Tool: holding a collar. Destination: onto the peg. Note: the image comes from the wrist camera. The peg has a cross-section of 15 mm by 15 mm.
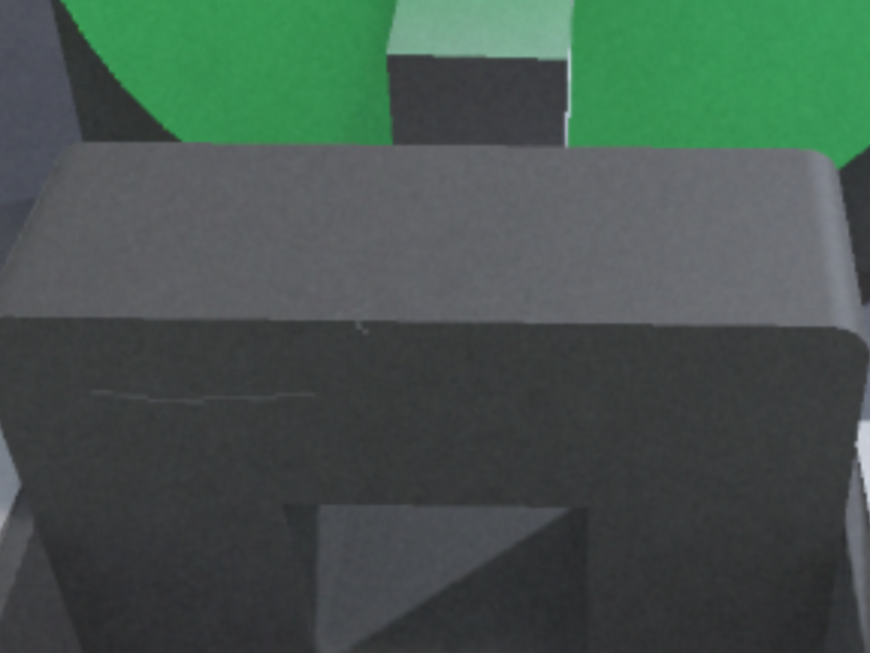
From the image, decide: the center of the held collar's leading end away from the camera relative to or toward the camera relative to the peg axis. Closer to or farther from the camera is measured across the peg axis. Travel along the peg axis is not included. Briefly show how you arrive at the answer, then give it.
Leading end at (466, 410), peg at (479, 128)
Gap along the axis ≈ 30.5 mm
Pushed straight on, it lands at (494, 140)
Its miss has a component of 9.9 px away from the camera
Scale that way ≈ 9.23 px/mm
Offset = 9.9 / 9.23 = 1.1 mm
Answer: Away

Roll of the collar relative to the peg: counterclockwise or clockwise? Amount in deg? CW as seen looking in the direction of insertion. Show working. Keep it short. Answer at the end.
Across its leading end, its midline runs from (126, 406) to (808, 415)
Matched to the peg, that would run from (125, 399) to (807, 422)
So it's rolled about 2° counterclockwise
Answer: Counterclockwise, 2°
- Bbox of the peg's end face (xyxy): [386, 53, 568, 198]
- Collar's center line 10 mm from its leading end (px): (452, 530)
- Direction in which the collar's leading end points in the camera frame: [0.02, -0.60, 0.80]
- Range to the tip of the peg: 12.6 cm
